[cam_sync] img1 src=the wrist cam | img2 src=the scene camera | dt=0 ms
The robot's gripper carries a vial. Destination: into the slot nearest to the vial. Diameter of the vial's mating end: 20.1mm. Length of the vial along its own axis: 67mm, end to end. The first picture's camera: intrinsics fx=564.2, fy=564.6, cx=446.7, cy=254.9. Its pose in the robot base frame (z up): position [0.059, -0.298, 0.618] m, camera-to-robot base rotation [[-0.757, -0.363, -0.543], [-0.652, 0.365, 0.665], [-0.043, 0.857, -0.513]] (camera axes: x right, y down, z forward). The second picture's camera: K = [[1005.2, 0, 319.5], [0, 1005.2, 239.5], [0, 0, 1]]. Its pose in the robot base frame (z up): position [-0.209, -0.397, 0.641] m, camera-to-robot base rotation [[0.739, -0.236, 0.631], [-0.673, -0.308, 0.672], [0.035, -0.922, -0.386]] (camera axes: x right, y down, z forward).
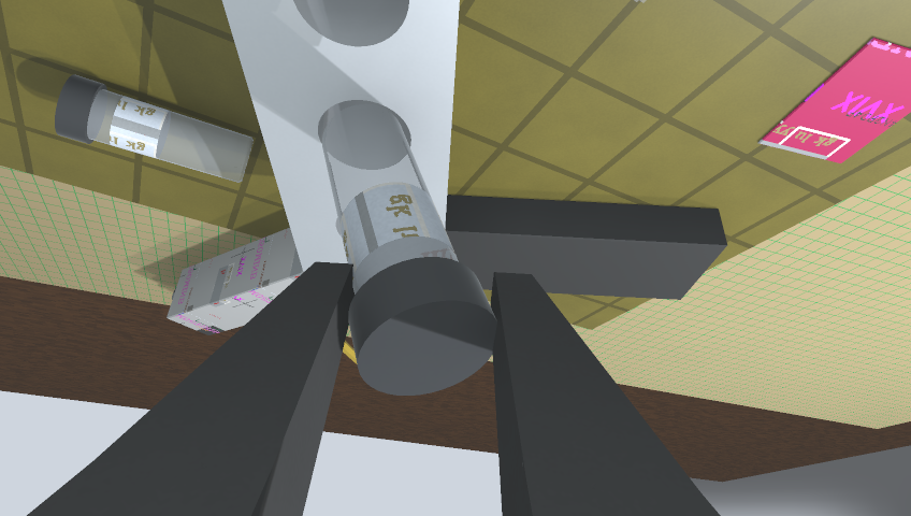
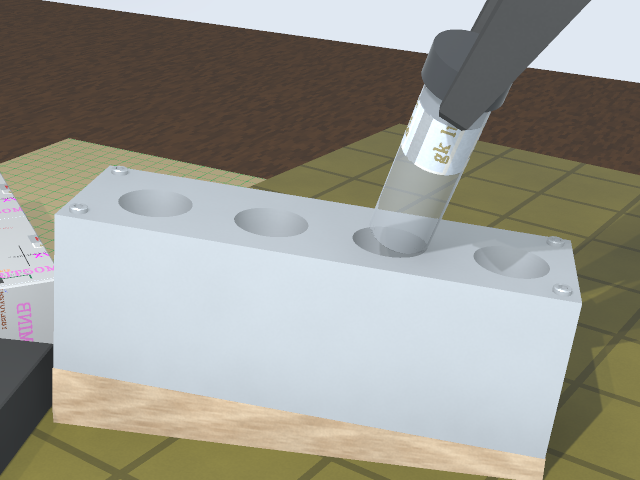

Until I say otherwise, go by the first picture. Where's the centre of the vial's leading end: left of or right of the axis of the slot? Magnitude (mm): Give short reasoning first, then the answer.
Tip at (362, 139), slot at (364, 137)
Gap along the axis ≈ 3.4 mm
Pushed straight in, it lands at (364, 129)
Its miss has a component of 1.8 px left
Scale that way ≈ 4.01 px/mm
Offset = 1.8 / 4.01 = 0.4 mm
Final answer: left, 0.4 mm
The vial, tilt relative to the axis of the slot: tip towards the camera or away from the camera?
away
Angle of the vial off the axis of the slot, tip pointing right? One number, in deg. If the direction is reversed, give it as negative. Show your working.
Tip at (362, 139)
50 mm back along its center line: (407, 278)
If it were straight, that would be at (330, 316)
The difference has a component of 66.2 px right
At about 5.25 px/mm, that's 66.2 / 5.25 = 12.6 mm
Its back end leans asin(12.6 / 50) = 15° that way, so its tip points left
Final answer: -15
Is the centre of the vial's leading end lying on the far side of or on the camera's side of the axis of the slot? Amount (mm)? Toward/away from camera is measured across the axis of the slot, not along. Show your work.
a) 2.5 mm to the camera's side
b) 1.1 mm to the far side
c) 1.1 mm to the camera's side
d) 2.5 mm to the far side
The first picture: tip at (362, 139), slot at (364, 137)
The second picture: tip at (399, 233), slot at (389, 241)
Let g be the gap along the axis, d the offset away from the first picture's camera, and s the offset to the right in the first picture
s ≈ -0.4 mm
In the first picture it looks 0.6 mm out along the axis: 0.69 g + 0.72 d = 0.6
In the second picture it looks 2.5 mm across the axis (right is positive): -0.97 d - 0.24 s = 2.5
Solving: g = 3.5 mm, d = -2.5 mm
Final answer: a
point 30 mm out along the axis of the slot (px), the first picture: (348, 230)
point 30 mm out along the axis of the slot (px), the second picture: (403, 151)
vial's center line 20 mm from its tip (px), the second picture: (419, 185)
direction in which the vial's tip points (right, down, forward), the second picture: [-0.25, 0.70, 0.66]
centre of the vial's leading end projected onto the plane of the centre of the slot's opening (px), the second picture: (397, 243)
